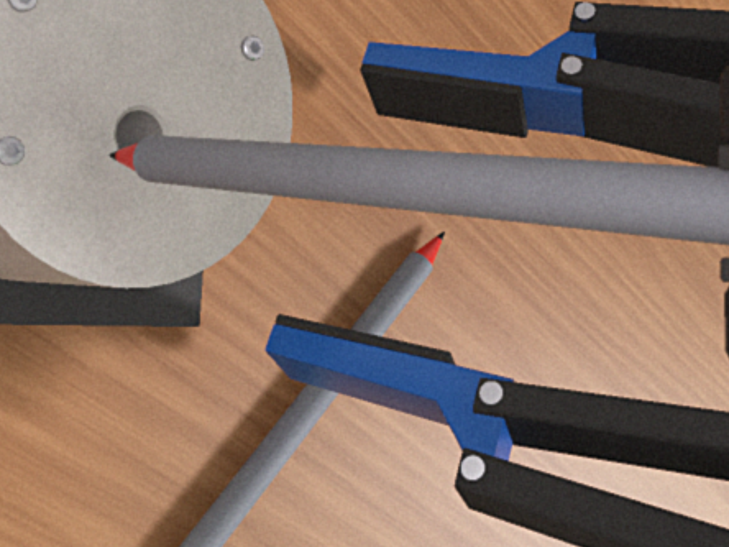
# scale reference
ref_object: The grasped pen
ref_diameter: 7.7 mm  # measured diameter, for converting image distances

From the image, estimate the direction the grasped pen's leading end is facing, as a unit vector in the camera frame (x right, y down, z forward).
[-0.72, -0.06, 0.69]
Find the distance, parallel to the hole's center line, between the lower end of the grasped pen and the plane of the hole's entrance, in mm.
1.1 mm
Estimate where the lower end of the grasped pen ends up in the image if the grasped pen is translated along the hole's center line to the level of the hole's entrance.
x=108, y=155
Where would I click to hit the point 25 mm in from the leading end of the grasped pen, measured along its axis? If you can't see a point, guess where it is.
x=201, y=162
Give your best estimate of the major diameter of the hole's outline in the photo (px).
53
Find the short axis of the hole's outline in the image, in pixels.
47
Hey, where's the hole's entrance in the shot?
x=142, y=136
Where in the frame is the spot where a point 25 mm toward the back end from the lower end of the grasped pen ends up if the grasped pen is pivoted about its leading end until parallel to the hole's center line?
x=190, y=145
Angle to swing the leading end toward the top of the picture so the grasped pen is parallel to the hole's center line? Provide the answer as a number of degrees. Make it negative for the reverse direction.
-7
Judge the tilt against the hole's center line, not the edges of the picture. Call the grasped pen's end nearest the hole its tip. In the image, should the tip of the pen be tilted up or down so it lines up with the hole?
down
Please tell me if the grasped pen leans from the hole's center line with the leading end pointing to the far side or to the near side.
near side
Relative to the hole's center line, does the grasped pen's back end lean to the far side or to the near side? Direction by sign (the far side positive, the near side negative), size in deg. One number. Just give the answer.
4
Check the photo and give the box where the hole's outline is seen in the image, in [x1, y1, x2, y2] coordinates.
[118, 109, 165, 162]
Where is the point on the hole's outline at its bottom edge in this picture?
x=146, y=162
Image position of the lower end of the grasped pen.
x=111, y=155
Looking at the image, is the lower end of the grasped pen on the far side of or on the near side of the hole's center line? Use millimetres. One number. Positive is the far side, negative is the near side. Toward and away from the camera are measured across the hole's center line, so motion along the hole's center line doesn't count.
-7.0
